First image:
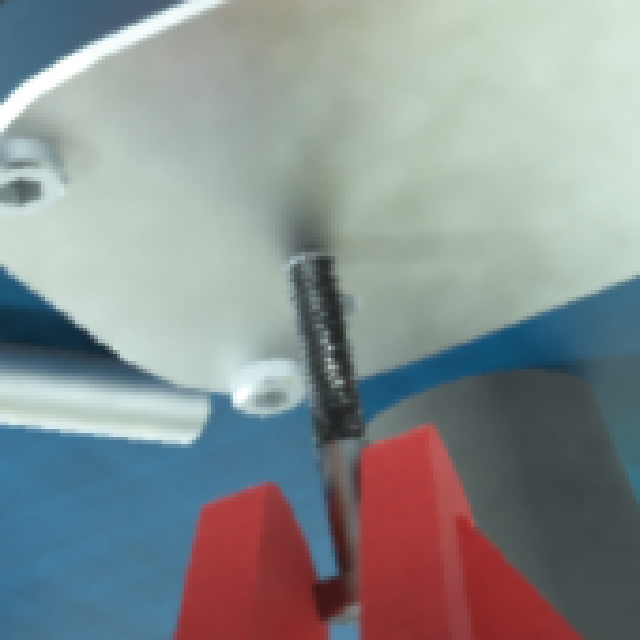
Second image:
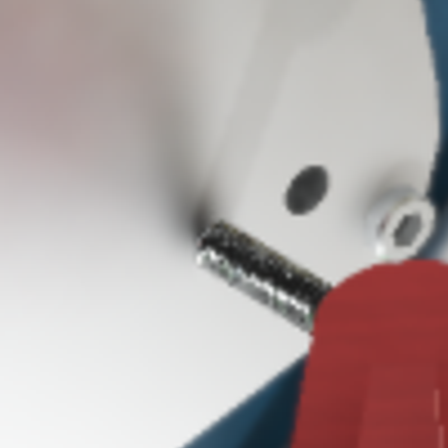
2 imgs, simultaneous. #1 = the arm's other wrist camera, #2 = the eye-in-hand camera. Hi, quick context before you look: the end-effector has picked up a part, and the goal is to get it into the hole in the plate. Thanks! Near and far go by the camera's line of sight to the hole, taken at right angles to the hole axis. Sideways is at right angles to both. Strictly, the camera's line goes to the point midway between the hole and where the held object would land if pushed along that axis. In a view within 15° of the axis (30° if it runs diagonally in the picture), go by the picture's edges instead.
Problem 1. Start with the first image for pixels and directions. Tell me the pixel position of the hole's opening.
x=332, y=309
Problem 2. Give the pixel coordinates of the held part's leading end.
x=310, y=260
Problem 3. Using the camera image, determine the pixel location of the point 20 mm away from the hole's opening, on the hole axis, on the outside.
x=412, y=630
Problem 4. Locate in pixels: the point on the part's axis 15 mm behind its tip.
x=357, y=529
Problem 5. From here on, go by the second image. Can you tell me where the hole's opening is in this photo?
x=307, y=190
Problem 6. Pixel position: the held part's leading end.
x=212, y=243
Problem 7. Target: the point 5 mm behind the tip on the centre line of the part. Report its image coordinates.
x=279, y=284
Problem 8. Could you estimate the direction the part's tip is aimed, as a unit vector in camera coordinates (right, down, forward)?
[-0.78, -0.40, 0.47]
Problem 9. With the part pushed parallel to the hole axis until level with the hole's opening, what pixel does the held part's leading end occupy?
x=207, y=239
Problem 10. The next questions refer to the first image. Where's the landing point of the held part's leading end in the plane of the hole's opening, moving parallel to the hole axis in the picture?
x=308, y=254
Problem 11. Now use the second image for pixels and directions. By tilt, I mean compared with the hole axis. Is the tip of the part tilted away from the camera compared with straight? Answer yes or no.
no
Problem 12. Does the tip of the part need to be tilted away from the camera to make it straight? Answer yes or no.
yes
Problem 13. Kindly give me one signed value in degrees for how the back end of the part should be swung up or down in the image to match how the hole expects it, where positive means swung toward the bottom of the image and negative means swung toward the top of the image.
+6°
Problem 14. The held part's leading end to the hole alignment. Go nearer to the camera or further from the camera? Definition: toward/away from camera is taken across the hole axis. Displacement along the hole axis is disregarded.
further
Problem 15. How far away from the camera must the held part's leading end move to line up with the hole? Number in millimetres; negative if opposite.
4.2
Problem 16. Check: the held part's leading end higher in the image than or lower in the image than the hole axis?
lower
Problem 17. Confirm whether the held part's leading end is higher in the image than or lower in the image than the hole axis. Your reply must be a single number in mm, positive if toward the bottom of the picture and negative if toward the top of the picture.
5.6
